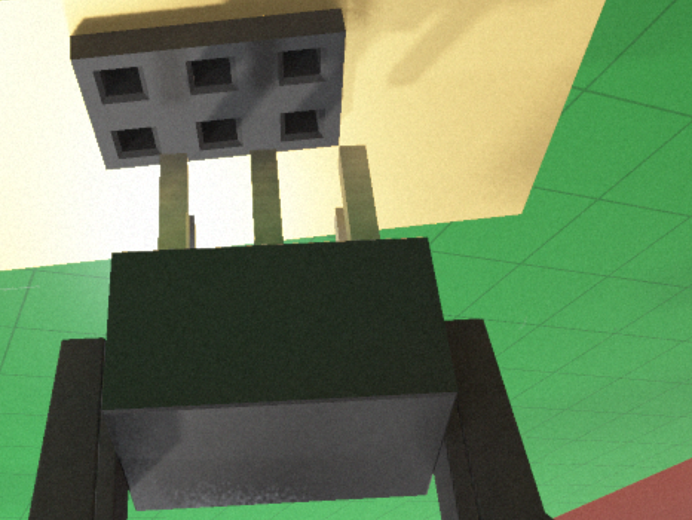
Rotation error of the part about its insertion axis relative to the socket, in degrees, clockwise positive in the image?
+2
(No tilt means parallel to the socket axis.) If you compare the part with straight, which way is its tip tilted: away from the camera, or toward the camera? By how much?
Away from the camera, 9 degrees
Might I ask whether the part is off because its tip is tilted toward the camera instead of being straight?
No
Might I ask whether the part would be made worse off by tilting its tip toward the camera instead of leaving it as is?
No
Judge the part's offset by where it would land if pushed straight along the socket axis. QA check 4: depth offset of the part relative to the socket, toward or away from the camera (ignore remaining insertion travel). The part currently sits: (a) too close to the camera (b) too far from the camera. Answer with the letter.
b
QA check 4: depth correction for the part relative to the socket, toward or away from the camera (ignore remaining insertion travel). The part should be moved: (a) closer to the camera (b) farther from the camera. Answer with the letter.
a
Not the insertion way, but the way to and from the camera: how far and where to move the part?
7.3 mm closer to the camera
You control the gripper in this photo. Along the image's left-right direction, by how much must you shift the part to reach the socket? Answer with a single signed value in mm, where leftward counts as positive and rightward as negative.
+5.3 mm
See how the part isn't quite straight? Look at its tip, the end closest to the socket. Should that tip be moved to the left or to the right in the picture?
Left
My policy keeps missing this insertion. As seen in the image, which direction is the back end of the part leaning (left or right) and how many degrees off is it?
Left, 3 degrees
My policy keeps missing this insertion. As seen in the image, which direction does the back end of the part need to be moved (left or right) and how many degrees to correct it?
Right, 3 degrees
